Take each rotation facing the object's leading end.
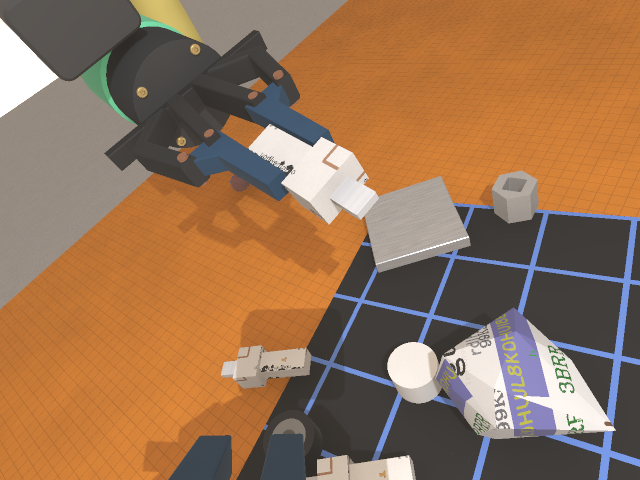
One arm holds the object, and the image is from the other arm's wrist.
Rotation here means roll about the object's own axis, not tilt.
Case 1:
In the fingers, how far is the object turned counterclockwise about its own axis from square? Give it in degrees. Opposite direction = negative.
7.8
